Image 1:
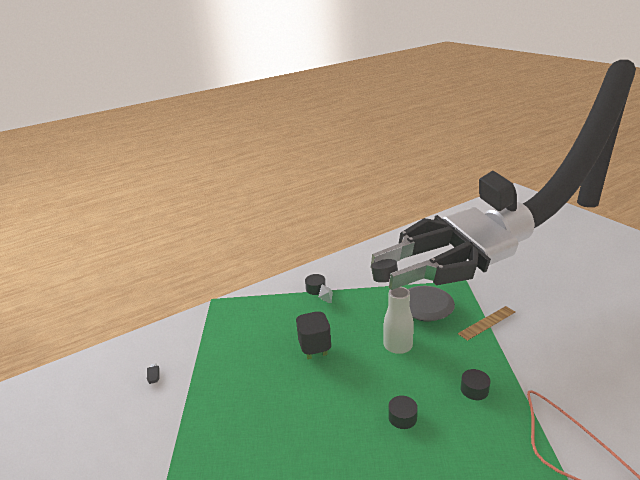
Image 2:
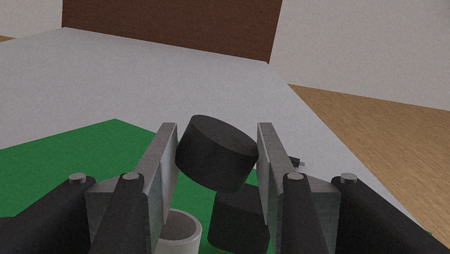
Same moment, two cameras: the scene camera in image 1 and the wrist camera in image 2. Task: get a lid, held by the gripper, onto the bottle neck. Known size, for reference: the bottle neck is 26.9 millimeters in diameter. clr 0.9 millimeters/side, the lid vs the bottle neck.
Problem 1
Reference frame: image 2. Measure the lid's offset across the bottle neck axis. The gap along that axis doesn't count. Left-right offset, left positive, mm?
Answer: -11.8 mm
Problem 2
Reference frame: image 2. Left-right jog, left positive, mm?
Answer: 11.8 mm
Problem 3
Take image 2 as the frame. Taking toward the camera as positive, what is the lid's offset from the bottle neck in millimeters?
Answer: -12.3 mm
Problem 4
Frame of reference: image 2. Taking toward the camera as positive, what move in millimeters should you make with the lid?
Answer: 12.3 mm
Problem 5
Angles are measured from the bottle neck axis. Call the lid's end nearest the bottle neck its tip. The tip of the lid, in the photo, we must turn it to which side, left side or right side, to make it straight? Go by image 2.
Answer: right
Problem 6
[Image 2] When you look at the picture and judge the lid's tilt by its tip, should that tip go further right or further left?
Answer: The tip should go further right.
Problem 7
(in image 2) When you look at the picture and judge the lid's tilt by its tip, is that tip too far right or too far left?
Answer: The tip is too far left.
